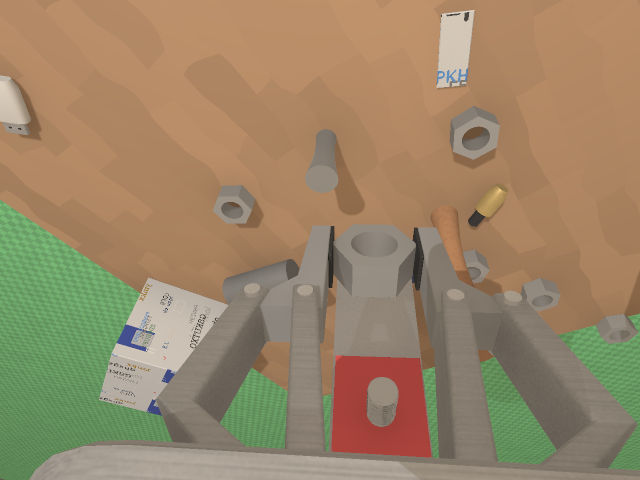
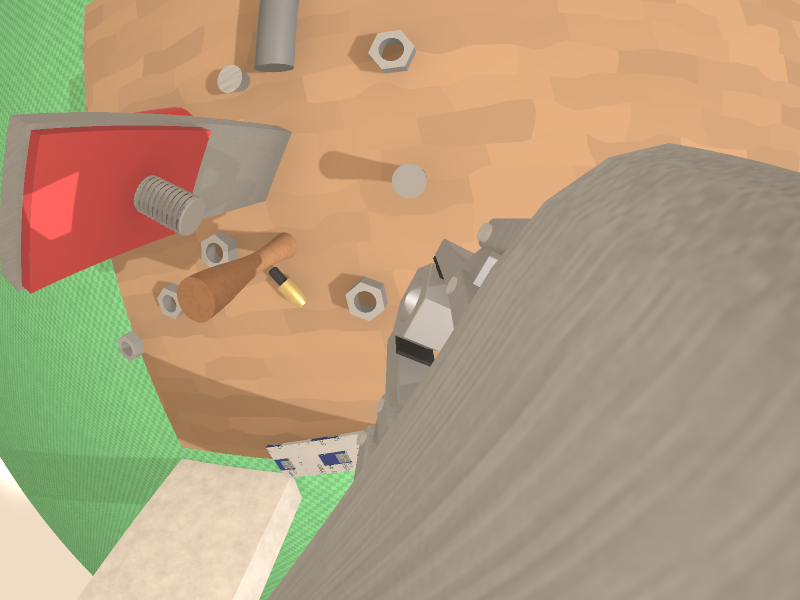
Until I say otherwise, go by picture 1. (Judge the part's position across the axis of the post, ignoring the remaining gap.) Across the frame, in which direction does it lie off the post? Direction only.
left
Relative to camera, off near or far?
Far
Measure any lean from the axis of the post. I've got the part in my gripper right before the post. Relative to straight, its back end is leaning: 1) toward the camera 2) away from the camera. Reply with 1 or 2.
2
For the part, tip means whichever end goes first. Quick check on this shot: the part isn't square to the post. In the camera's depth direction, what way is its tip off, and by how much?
Toward the camera, 10°
